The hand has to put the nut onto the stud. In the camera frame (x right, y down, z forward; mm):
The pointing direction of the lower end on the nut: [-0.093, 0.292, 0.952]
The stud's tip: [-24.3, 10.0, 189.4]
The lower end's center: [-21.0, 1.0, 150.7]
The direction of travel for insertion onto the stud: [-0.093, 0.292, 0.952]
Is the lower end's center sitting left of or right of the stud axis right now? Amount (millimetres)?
0.4 mm left

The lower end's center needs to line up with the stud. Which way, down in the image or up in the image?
up

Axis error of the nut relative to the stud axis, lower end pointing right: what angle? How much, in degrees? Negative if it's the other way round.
0
